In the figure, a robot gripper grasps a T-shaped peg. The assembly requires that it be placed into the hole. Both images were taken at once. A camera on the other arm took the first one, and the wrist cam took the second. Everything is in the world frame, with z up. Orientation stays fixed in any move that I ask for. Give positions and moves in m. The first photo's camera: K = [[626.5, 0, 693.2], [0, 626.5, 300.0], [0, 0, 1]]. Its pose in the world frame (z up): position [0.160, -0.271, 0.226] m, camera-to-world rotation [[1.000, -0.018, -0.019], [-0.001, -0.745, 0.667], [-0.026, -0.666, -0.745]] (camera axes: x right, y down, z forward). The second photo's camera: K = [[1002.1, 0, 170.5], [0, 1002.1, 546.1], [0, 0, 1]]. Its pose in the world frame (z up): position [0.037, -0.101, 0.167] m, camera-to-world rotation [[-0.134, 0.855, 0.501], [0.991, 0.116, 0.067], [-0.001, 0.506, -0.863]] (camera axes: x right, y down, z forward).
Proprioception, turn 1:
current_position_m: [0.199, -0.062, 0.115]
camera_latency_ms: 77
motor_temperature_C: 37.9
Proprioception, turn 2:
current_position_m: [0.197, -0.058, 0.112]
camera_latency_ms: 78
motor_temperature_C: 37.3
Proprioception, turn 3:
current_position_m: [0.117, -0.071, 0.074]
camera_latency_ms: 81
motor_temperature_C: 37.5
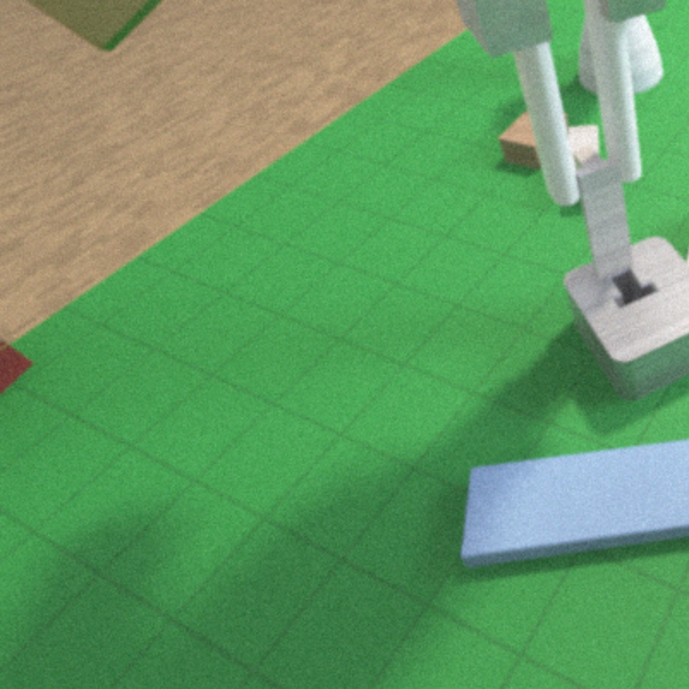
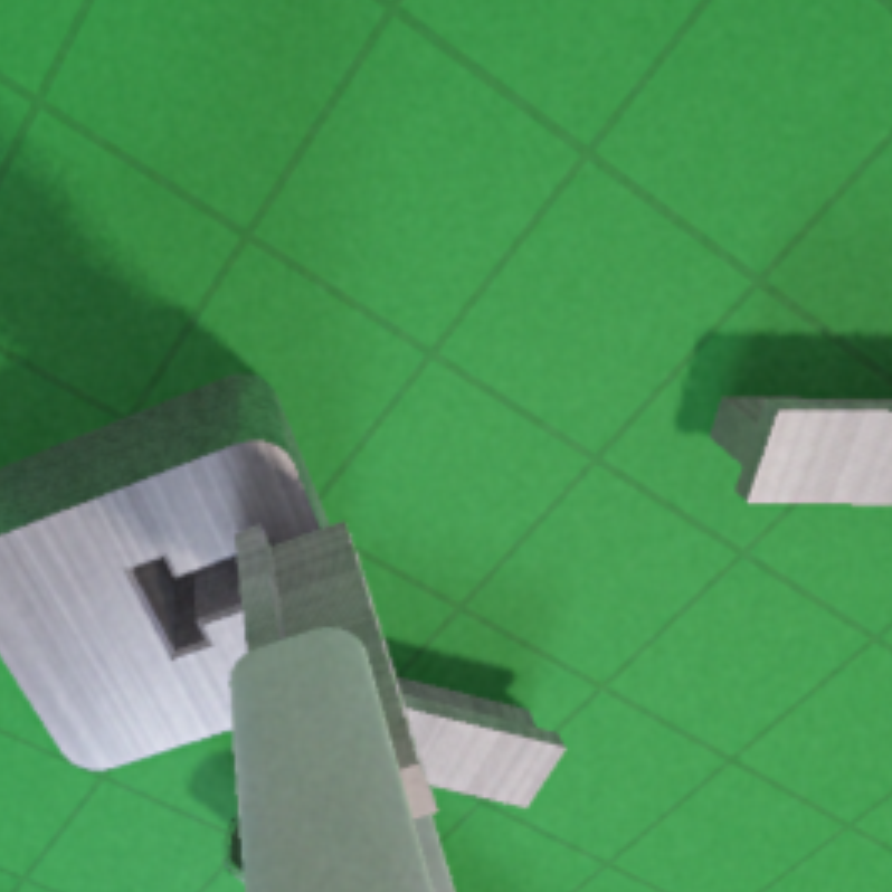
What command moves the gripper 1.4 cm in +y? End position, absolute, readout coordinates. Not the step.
[0.117, -0.057, 0.074]
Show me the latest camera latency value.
81 ms
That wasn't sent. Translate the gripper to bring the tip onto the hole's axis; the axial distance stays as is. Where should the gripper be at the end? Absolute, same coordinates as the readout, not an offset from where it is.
[0.127, -0.085, 0.074]
